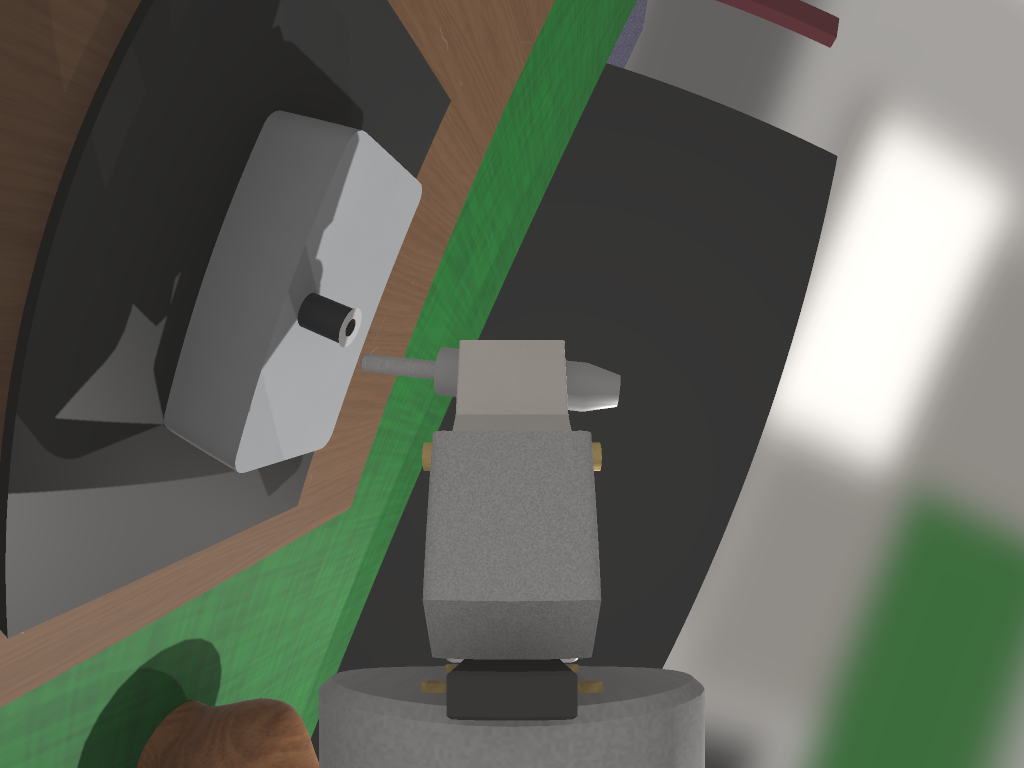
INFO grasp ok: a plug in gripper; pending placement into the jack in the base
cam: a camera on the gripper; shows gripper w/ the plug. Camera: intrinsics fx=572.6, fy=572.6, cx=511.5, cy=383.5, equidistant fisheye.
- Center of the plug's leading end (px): (362, 362)
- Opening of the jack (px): (350, 327)
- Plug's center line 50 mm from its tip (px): (589, 387)
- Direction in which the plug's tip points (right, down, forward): [-0.99, -0.11, 0.10]
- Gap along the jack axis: 6.9 mm
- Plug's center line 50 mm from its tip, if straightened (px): (572, 452)
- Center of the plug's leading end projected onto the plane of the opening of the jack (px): (336, 350)
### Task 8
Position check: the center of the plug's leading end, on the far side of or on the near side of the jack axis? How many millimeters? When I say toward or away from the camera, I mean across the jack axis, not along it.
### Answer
Near side, 1.8 mm
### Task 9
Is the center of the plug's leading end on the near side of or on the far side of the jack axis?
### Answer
Near side
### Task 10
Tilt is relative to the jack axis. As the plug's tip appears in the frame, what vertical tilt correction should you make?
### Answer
Tip tilted up
